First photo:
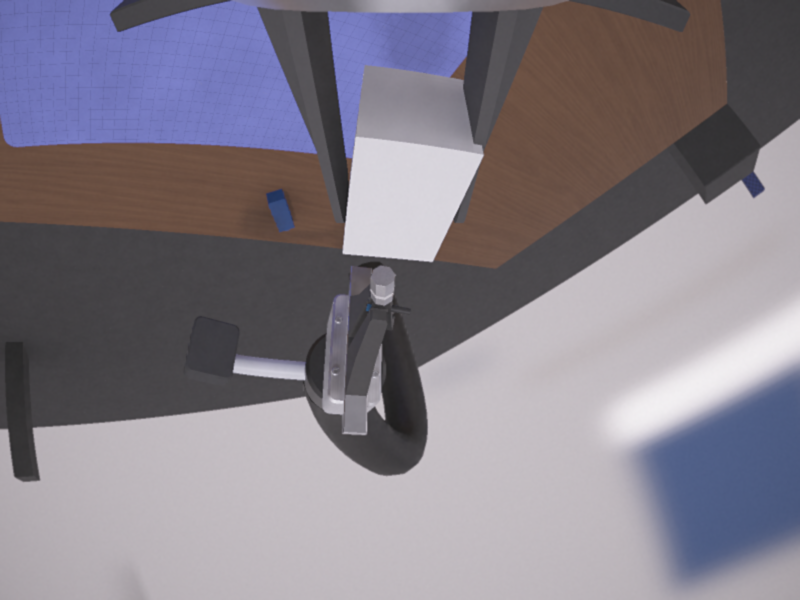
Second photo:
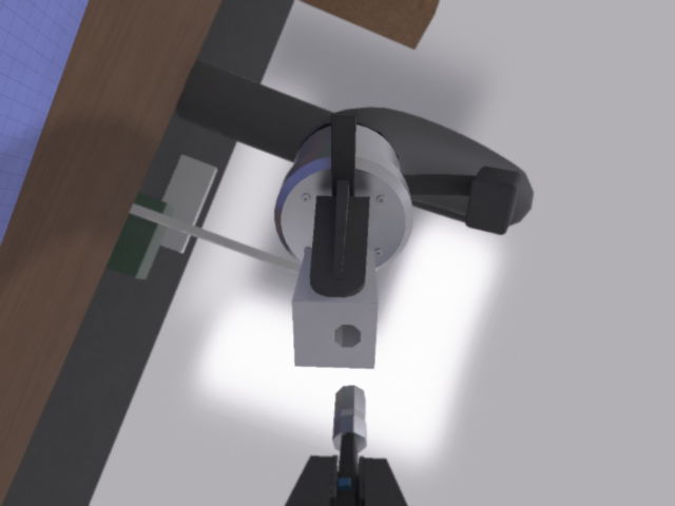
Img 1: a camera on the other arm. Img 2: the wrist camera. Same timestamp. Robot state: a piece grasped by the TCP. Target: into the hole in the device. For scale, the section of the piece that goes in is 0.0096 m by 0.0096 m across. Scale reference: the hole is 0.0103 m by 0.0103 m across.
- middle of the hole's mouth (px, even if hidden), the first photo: [388, 230]
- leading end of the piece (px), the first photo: [383, 275]
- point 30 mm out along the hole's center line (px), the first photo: [377, 271]
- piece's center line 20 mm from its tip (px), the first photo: [382, 296]
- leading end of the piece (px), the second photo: [350, 394]
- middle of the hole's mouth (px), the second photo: [347, 336]
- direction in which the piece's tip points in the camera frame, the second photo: [0.04, -0.51, 0.86]
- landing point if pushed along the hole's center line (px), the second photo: [351, 341]
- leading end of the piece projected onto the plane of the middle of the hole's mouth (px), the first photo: [394, 234]
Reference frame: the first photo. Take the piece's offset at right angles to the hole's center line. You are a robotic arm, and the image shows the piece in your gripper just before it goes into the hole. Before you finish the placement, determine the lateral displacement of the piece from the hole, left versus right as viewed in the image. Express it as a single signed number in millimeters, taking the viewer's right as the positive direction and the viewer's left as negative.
+2.7 mm
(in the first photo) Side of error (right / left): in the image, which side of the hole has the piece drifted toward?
Right
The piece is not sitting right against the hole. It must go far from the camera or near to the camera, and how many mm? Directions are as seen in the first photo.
Far from the camera, by 1.2 mm.
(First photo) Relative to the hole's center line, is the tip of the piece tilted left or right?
left
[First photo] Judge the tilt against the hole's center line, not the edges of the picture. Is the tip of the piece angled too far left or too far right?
Too far left
